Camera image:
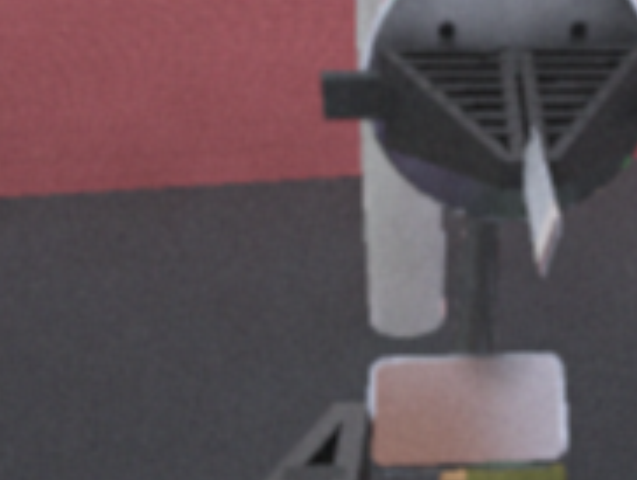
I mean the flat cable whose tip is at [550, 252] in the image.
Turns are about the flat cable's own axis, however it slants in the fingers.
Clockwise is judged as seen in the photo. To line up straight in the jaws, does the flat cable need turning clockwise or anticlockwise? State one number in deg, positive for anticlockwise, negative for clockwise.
+17
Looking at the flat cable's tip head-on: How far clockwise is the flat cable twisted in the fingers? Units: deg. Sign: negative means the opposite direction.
+17
